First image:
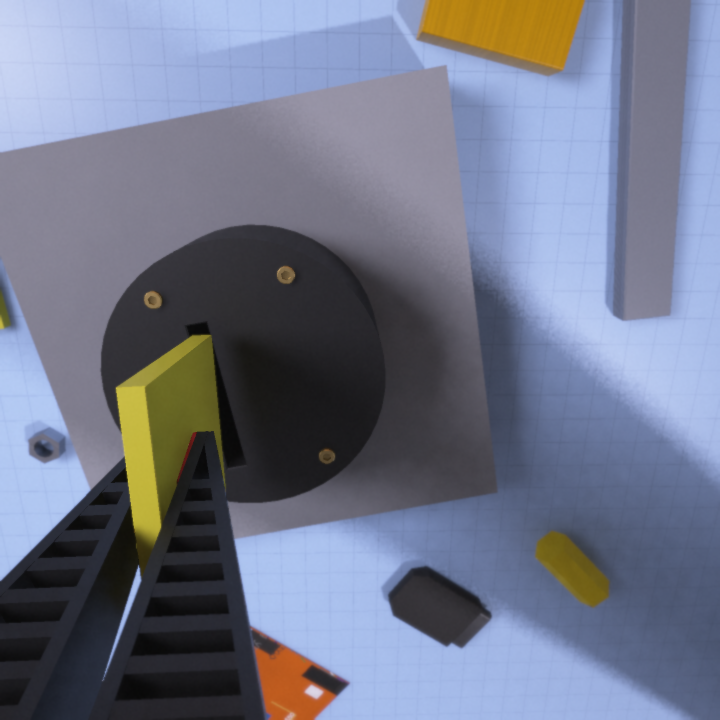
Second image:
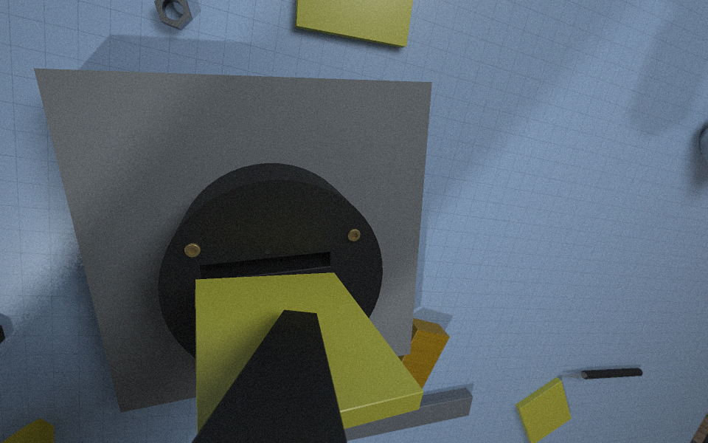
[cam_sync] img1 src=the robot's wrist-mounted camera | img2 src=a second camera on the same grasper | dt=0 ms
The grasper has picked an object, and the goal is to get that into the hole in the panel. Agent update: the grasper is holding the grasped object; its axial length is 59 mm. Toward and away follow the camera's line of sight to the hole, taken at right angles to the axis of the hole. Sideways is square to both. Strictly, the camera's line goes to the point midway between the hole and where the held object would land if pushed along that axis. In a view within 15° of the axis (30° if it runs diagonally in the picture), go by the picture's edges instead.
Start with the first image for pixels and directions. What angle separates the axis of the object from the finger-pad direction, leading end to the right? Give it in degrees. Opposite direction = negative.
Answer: -2

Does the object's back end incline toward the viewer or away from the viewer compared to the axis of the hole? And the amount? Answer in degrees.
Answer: 7 deg toward

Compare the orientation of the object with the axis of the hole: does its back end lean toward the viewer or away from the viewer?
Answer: toward

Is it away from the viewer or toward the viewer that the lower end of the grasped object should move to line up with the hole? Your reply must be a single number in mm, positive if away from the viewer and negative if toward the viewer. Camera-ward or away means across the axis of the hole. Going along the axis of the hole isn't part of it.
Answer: 0

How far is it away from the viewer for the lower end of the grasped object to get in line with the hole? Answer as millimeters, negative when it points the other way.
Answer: 0

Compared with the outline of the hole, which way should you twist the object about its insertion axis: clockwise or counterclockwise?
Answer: Twist it counterclockwise.

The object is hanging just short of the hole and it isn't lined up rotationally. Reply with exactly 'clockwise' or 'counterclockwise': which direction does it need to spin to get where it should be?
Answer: counterclockwise
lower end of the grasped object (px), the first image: [209, 416]
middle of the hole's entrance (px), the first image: [217, 398]
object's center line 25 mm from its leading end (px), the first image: [189, 446]
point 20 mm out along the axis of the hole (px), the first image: [203, 426]
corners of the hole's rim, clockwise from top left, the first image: [186, 326], [206, 322], [246, 465], [227, 468]
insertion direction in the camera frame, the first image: [-0.04, -0.32, 0.95]
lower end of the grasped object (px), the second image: [269, 282]
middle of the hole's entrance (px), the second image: [268, 266]
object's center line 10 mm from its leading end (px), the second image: [275, 297]
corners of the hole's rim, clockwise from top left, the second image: [199, 266], [330, 252], [330, 266], [201, 281]
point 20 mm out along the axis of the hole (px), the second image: [272, 292]
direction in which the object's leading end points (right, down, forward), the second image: [-0.40, -0.32, 0.86]
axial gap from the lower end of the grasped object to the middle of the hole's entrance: 13 mm
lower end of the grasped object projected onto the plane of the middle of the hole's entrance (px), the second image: [267, 266]
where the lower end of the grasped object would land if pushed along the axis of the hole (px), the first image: [218, 399]
